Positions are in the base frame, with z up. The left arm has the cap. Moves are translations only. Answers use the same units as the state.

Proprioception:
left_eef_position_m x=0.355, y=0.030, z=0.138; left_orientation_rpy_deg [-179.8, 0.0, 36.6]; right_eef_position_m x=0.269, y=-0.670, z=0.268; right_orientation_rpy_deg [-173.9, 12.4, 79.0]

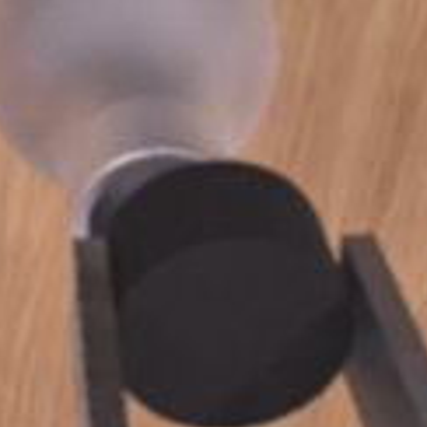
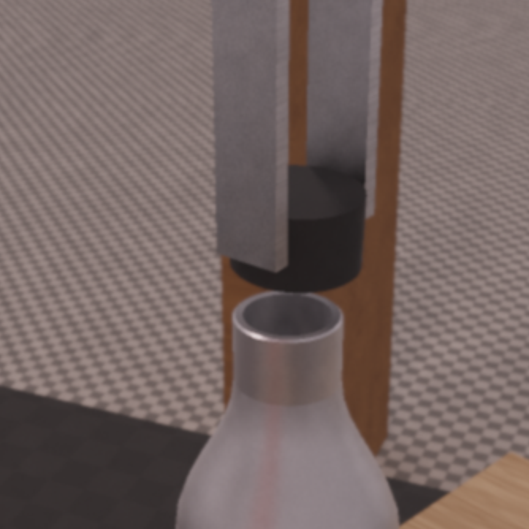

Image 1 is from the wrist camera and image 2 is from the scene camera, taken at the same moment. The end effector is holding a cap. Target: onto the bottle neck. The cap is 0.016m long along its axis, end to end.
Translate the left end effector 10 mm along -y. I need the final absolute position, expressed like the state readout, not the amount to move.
x=0.355, y=0.020, z=0.138
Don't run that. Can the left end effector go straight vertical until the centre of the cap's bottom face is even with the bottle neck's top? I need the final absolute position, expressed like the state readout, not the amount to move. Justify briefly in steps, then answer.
Now at x=0.355, y=0.030, z=0.138
Move by x=0.000, y=0.000, z=-0.009
x: 0.355 + 0.000 = 0.355
y: 0.030 + 0.000 = 0.030
z: 0.138 - 0.009 = 0.129
Answer: x=0.355, y=0.030, z=0.129
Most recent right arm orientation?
[-173.9, 12.4, 79.0]
